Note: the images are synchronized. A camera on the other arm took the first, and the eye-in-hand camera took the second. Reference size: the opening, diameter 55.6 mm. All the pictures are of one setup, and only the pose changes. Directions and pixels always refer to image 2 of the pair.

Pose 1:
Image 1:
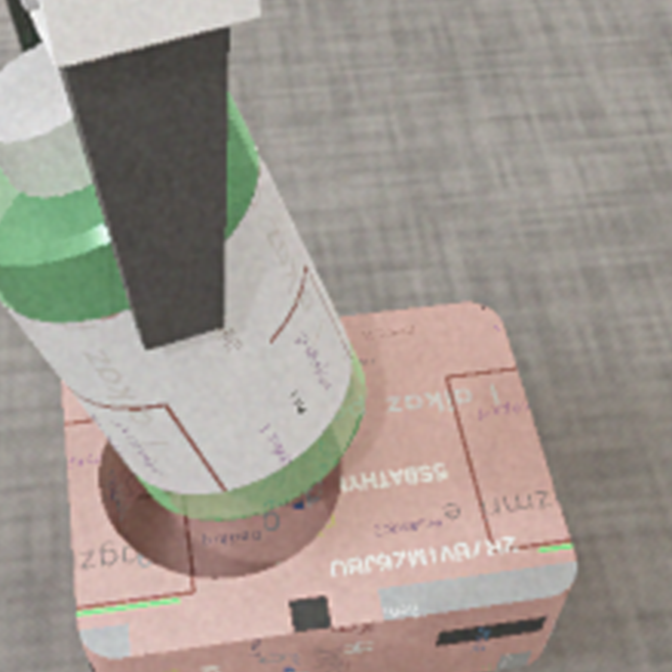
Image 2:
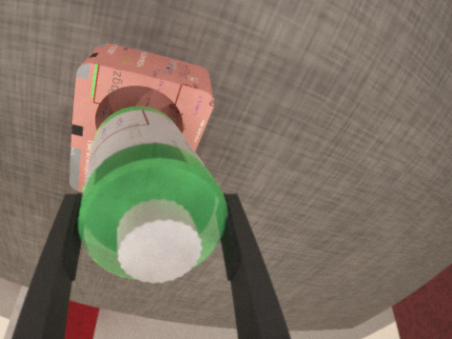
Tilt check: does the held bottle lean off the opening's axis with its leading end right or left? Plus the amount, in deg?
9° left
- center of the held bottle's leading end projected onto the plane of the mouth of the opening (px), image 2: (140, 137)

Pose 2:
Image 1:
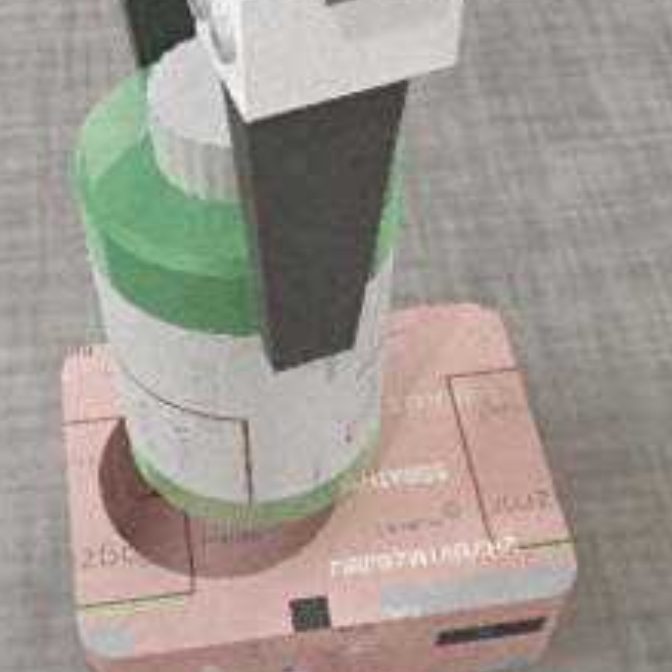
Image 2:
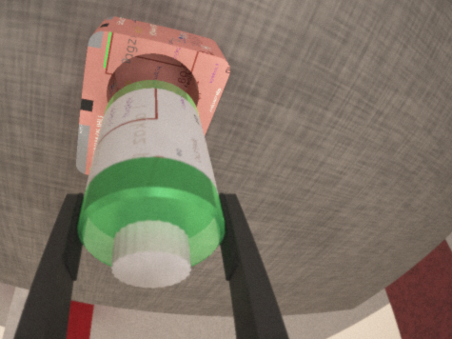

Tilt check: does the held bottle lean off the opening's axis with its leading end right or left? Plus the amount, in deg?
1° left
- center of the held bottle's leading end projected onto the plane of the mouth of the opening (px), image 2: (151, 109)
